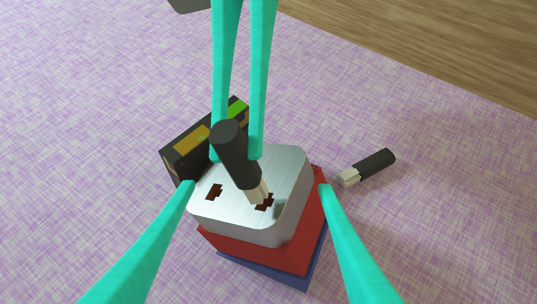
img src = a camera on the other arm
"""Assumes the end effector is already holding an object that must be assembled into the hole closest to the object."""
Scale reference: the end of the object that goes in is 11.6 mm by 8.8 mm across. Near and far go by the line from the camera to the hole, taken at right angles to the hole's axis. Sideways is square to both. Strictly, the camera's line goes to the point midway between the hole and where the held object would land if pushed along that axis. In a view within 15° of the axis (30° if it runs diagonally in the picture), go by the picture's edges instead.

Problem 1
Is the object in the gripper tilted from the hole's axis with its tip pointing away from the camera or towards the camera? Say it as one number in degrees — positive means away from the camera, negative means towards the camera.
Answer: 4
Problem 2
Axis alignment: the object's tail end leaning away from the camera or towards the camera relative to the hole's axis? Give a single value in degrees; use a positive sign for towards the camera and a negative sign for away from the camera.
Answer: 4
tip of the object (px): x=258, y=195
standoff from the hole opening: 10 mm
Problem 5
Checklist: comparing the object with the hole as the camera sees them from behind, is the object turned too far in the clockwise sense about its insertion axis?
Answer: No
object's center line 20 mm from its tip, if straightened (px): x=243, y=172
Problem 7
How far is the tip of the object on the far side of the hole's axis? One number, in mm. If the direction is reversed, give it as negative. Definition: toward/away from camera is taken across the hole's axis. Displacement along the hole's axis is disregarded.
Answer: -3
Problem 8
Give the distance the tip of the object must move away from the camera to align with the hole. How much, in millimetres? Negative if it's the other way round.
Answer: 3
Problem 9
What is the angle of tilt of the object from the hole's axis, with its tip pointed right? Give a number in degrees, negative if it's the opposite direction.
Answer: -3
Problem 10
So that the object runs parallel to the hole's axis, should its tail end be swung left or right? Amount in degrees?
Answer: 3 degrees left
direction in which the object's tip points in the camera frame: [0.28, 0.63, 0.72]
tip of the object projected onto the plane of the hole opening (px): x=265, y=205
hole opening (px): x=263, y=201
